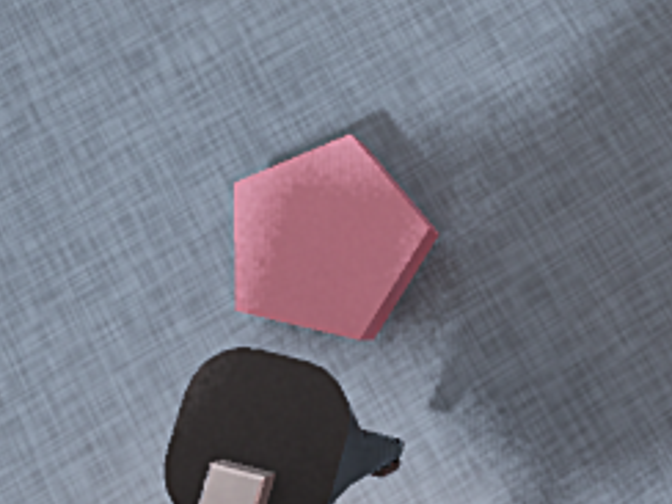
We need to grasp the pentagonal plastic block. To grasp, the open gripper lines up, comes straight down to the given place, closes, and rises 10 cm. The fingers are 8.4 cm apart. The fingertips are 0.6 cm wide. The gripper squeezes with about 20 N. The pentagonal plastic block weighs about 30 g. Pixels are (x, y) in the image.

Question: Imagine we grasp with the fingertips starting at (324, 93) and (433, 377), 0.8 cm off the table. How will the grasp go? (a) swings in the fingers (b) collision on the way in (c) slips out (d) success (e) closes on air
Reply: d
